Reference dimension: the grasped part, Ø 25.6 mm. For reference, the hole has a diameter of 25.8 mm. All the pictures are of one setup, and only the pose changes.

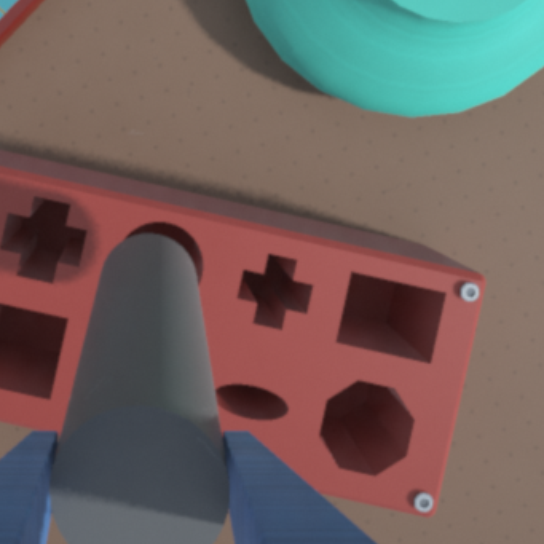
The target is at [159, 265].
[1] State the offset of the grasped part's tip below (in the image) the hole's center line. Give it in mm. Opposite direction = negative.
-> 0
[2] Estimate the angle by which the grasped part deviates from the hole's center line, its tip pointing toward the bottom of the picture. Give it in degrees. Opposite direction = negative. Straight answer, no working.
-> -5
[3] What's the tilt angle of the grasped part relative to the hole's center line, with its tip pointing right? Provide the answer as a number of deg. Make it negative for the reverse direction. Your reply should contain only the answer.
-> 1
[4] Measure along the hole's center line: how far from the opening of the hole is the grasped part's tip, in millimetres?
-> Can't tell exactly when looking along the axis: about 13 to 37 mm. A look from the side would settle it.

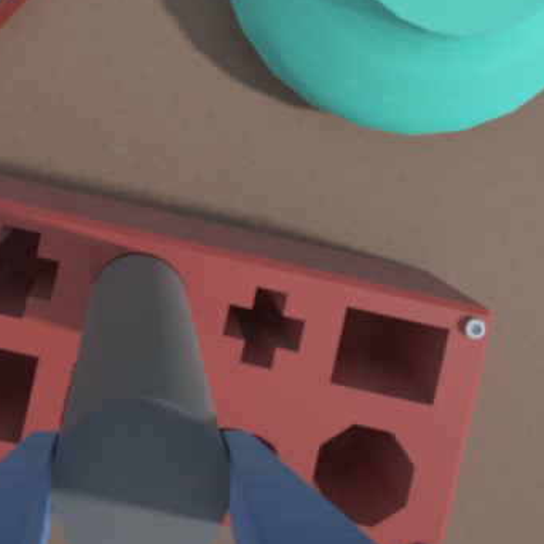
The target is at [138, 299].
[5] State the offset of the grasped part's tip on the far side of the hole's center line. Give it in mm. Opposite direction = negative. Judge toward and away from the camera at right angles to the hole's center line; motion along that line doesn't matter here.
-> 0
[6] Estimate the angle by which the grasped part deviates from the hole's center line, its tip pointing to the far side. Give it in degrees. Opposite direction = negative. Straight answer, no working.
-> 0
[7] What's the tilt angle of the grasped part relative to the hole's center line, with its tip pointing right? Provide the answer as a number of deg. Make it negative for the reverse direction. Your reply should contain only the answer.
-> 0
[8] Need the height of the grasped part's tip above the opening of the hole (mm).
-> 3 mm

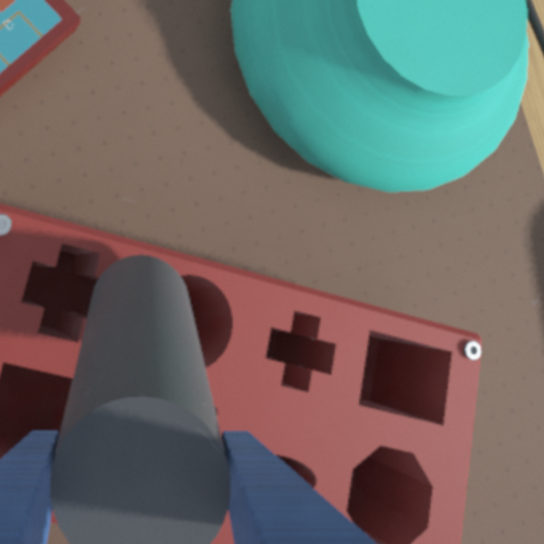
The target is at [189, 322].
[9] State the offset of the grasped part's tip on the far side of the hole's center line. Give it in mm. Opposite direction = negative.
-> -17
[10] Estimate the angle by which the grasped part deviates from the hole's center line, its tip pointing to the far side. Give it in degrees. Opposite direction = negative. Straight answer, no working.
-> 12
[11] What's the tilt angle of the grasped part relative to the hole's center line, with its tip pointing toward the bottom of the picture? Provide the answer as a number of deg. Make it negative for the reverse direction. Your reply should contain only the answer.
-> -16
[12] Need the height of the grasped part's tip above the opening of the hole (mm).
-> 6 mm

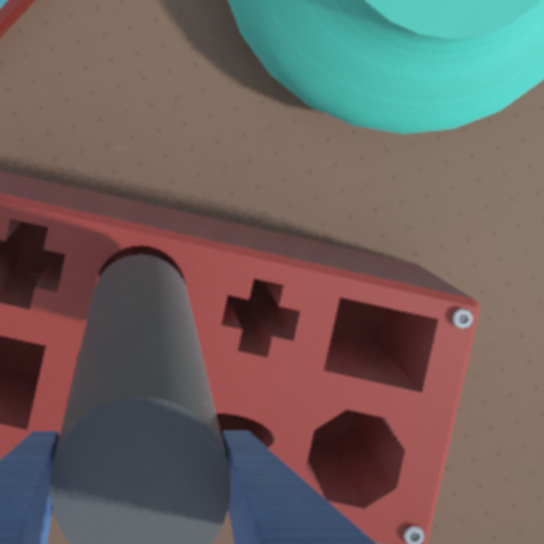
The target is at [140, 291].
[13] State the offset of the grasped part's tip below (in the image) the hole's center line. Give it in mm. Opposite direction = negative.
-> 0
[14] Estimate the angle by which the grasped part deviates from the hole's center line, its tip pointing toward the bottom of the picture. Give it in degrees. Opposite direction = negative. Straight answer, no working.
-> 0
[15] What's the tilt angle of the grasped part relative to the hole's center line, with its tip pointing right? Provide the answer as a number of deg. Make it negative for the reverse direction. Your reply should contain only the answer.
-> 0
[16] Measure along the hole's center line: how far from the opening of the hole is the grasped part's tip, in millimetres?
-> Can't tell exactly when looking along the axis: about 5 to 28 mm. A look from the side would settle it.

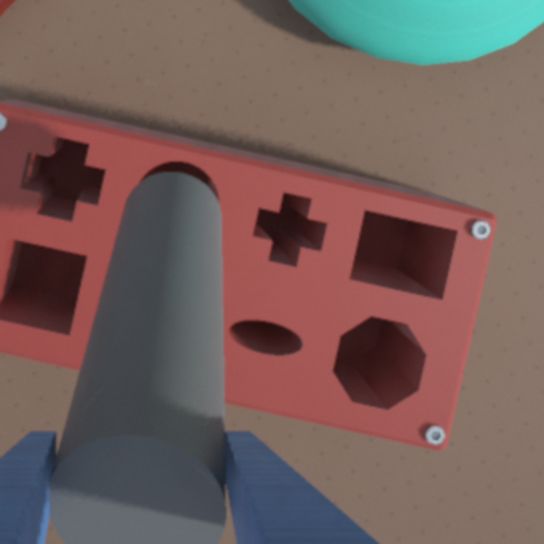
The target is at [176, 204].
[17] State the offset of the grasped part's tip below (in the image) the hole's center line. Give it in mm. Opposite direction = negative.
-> -1
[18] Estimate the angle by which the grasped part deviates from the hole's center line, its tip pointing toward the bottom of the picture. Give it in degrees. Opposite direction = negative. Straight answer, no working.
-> -17
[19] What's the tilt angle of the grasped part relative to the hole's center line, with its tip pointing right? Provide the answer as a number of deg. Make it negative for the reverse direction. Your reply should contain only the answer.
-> 6
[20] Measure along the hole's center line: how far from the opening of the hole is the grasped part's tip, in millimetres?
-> Can't tell exactly when looking along the axis: about 21 to 45 mm. A look from the side would settle it.

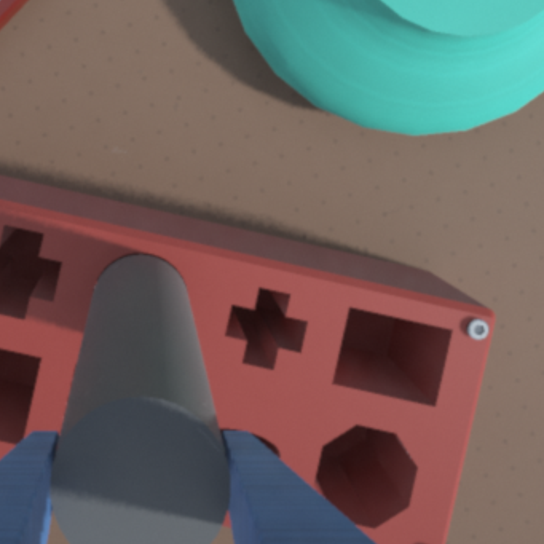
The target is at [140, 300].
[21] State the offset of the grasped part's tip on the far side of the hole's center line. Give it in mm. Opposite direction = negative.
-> 0
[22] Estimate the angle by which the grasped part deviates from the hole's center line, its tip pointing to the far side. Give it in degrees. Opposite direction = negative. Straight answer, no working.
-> 0
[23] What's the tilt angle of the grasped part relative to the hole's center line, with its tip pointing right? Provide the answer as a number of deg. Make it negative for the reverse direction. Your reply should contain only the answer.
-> 0
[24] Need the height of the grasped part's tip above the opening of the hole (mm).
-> 2 mm

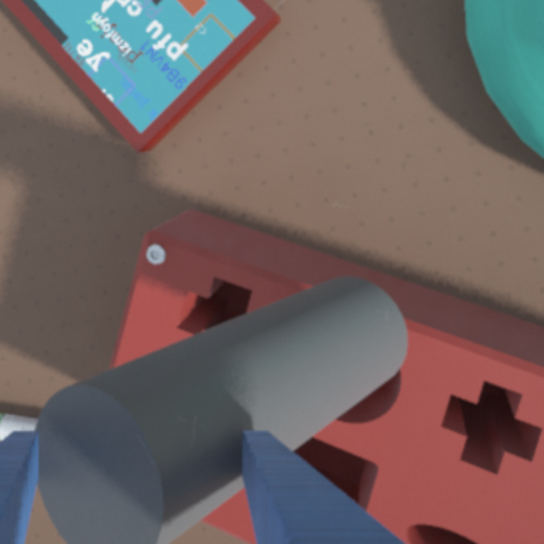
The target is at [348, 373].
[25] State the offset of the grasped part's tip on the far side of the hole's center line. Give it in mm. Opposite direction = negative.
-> -15
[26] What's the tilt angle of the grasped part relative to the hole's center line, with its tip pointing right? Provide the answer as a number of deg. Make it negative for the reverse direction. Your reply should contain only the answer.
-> 20
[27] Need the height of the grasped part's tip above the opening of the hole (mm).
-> 14 mm

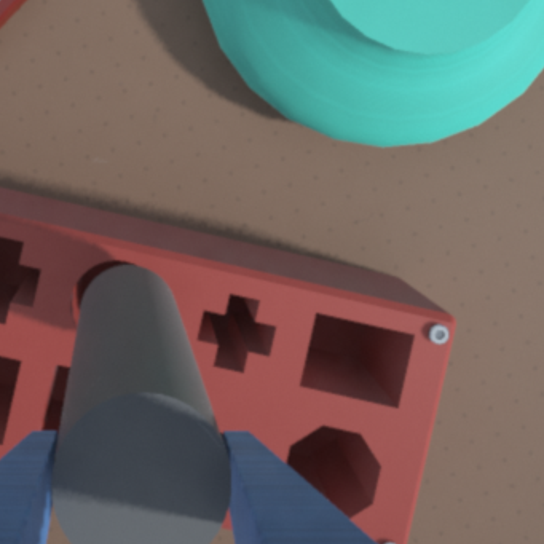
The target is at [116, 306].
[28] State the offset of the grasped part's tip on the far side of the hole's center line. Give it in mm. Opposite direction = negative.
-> -2
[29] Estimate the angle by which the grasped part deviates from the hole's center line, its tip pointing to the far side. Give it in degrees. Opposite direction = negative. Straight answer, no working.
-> 2
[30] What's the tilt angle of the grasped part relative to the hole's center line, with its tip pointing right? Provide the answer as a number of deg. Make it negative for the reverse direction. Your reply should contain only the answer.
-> -2
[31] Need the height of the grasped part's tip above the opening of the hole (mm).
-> 11 mm
